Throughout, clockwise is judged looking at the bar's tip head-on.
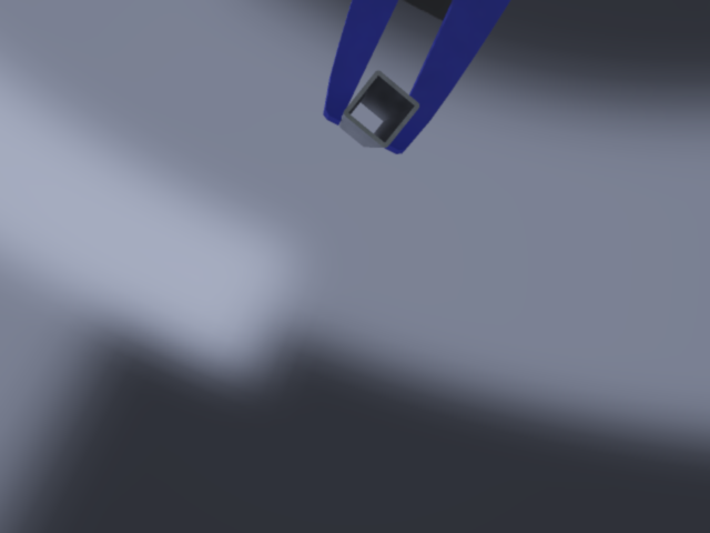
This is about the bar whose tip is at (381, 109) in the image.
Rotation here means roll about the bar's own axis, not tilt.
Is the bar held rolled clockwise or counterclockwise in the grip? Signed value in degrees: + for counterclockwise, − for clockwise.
-13
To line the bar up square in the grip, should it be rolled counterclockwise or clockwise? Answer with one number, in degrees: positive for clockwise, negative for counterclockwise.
-13
